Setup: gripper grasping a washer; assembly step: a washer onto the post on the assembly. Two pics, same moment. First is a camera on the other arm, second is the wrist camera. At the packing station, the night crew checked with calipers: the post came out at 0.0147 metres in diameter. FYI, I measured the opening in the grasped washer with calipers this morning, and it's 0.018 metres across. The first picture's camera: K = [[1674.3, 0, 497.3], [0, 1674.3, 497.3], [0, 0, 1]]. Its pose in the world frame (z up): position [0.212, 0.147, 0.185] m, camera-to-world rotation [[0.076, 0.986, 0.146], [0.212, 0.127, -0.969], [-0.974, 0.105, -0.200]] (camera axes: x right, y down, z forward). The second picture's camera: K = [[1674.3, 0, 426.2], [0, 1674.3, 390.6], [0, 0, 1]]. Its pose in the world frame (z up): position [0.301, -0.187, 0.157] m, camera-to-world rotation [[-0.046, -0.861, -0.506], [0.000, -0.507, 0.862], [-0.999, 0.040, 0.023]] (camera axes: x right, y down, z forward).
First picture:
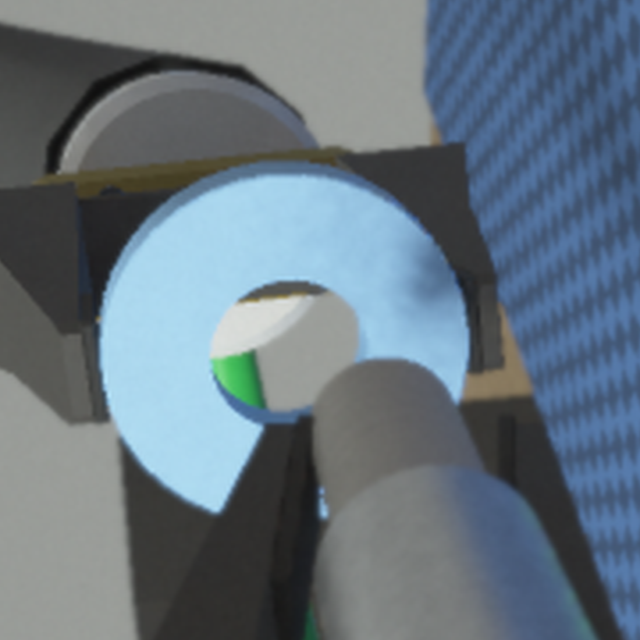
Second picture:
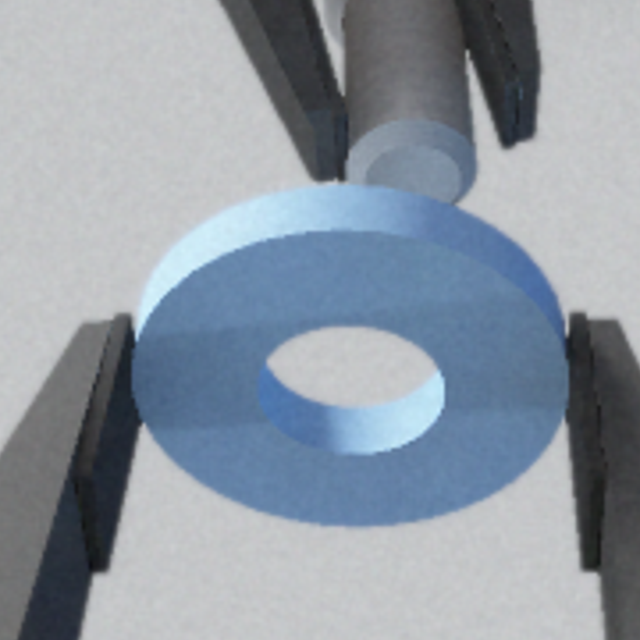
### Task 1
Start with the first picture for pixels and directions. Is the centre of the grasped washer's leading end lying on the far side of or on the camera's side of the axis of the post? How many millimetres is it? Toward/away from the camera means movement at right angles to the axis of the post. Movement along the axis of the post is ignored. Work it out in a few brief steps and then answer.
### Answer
The first picture: leading end at (290, 356), post at (381, 418)
The second picture: leading end at (353, 346), post at (412, 182)
Let g be the gap along the axis, d the offset away from the first picture's camera, and s the offset to the right in the first picture
s ≈ -7.4 mm
In the first picture it looks 9.9 mm out along the axis: 0.41 g - 0.91 d - 0.05 s = 9.9
In the second picture it looks 15.5 mm out along the axis: 0.66 g - 0.73 d + 0.15 s = 15.5
Solving: g = 27.1 mm, d = 1.7 mm
So: 1.7 mm to the far side
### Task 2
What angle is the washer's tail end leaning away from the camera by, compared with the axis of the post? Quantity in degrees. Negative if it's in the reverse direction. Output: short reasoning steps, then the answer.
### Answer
Leading end at (290, 356)
10 mm back along its center line: (279, 328)
If it were straight, that would be at (283, 326)
The difference has a component of 1.0 px away from the camera
At about 7.98 px/mm, that's 1.0 / 7.98 = 0.1 mm
Its tail end leans asin(0.1 / 10) = 1° that way, so its leading end points towards the camera
So: 1
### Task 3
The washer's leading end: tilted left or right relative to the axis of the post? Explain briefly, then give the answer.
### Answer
Leading end at (290, 356)
10 mm back along its center line: (279, 328)
If it were straight, that would be at (283, 326)
The difference has a component of 4.6 px left
At about 8.48 px/mm, that's 4.6 / 8.48 = 0.5 mm
Its tail end leans asin(0.5 / 10) = 3° that way, so its leading end points right
So: Right
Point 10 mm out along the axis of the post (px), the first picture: (368, 381)
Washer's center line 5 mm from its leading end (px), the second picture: (351, 383)
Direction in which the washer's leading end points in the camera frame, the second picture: [0.00, -0.74, 0.68]
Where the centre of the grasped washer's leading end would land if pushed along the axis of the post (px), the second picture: (348, 164)
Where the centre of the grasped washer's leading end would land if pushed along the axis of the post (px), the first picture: (313, 454)
